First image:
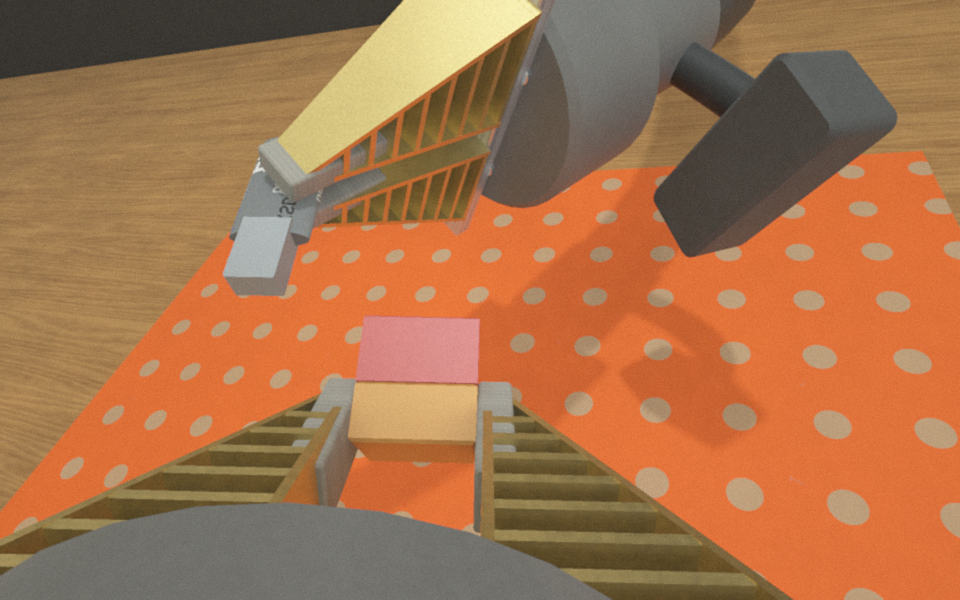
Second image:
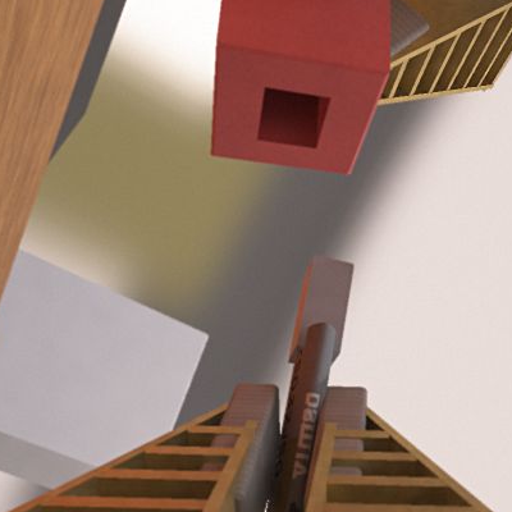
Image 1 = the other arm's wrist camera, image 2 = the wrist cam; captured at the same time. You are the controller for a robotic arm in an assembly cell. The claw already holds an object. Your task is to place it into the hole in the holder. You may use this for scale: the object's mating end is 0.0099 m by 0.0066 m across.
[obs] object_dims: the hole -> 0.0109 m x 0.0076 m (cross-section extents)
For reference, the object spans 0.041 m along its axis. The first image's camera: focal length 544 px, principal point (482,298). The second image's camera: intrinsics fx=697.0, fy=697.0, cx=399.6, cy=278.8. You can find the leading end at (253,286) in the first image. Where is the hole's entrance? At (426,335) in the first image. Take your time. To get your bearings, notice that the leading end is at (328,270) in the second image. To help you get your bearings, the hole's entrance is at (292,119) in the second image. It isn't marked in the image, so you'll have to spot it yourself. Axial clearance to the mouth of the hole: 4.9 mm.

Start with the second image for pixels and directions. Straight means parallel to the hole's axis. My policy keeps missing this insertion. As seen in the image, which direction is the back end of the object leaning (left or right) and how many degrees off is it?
Left, 7 degrees

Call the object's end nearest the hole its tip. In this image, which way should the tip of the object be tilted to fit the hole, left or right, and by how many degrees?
Left, 7 degrees

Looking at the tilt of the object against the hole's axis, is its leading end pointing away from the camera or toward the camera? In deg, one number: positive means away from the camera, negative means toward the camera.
+1

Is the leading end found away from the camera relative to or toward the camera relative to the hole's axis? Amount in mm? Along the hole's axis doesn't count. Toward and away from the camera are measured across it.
Away, 33.9 mm

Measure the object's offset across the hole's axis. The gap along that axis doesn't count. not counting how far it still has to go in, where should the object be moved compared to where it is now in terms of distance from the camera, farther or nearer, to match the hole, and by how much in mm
nearer, 33.9 mm

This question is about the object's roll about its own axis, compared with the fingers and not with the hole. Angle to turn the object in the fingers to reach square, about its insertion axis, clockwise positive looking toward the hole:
-14°

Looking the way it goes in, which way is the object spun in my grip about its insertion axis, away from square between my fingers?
Clockwise

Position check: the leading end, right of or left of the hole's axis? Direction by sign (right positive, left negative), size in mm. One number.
+6.0

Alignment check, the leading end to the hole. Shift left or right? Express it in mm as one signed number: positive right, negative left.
-6.0
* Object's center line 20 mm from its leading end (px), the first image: (278,210)
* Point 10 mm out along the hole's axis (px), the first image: (429,292)
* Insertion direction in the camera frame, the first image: [-0.02, 0.89, -0.45]
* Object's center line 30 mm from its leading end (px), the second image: (296,454)
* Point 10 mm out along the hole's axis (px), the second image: (287,192)
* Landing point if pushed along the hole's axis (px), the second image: (329,243)
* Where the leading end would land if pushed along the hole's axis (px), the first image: (248,309)

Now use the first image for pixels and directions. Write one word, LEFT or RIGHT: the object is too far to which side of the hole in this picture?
LEFT

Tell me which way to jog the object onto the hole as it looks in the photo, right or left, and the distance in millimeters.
Right, 34.5 millimeters
